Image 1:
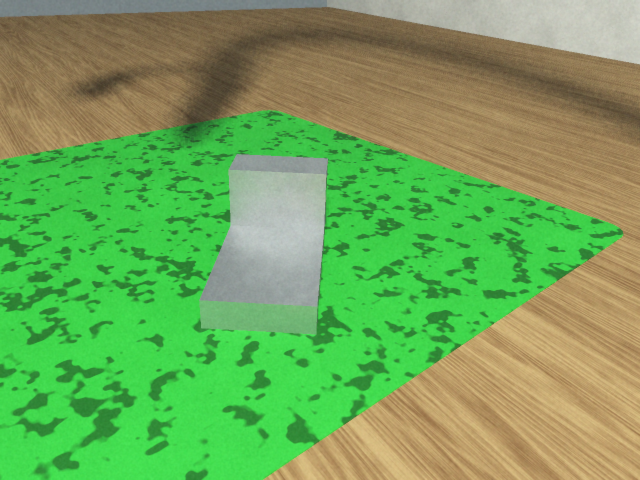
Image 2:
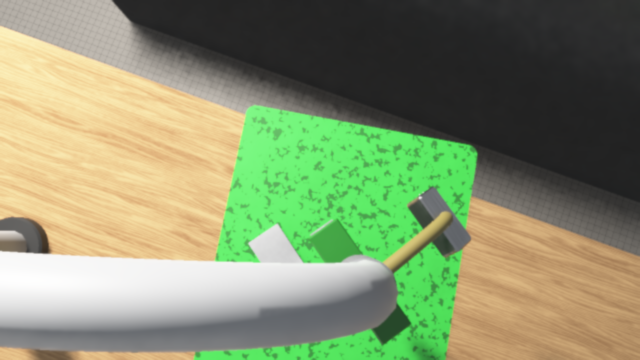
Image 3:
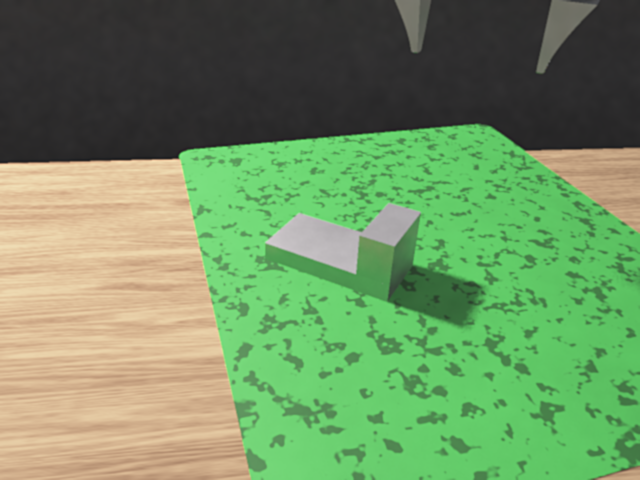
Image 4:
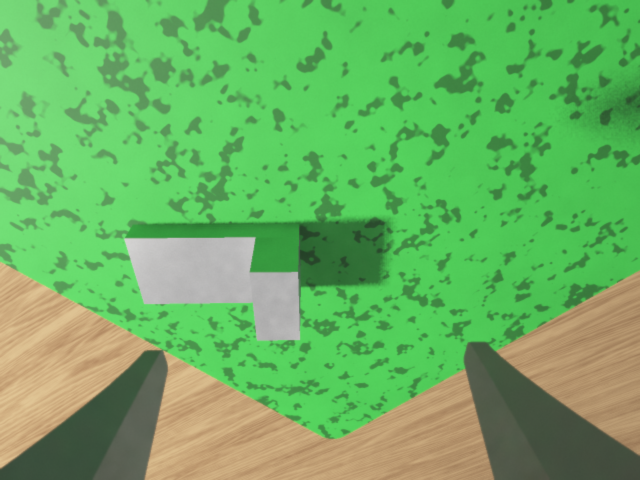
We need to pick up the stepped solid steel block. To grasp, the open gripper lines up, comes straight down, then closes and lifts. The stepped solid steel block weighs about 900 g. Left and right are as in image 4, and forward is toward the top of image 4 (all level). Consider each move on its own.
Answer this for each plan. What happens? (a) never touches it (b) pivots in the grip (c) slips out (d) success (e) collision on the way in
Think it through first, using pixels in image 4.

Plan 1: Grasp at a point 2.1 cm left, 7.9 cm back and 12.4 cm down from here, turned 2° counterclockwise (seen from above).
Open fingertips: (211, 283) and (344, 277)
Their height above the table: 1.9 cm
Way in: clear.
The fingers overlap it by 2.8 cm from their tips.
Width at the pads: 2.5 cm
Once gripped, the pads press on it head-on.
Weight: about 900 g
Center of mass: (239, 273), 2.5 cm horizontally from the middle of where it's gripped
The pads can hold that.
Answer: d

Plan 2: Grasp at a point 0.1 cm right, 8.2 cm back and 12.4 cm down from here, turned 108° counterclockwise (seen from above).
Open fingertips: (291, 232) and (334, 327)
Their height above the table: 1.9 cm
Way in: clear.
The fingers overlap it by 2.8 cm from their tips.
They meet a corner or a slope.
That's too steep for friction to hold.
Answer: c

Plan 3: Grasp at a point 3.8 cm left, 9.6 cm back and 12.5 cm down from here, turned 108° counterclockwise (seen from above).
Open fingertips: (225, 253) and (277, 343)
Their height above the table: 1.8 cm
Way in: clear.
The fingers overlap it by 2.8 cm from their tips.
They meet a corner or a slope.
That's too steep for friction to hold.
Answer: c

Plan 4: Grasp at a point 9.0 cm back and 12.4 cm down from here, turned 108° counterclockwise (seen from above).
Open fingertips: (289, 243) and (332, 335)
Their height above the table: 1.9 cm
Way in: a finger hits the stepped solid steel block at (280, 271).
Answer: e

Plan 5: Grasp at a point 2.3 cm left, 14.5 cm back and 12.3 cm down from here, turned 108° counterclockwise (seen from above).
Open fingertips: (258, 315) and (301, 389)
Their height above the table: 2.0 cm
Way in: a finger hits the stepped solid steel block at (257, 340).
Answer: e
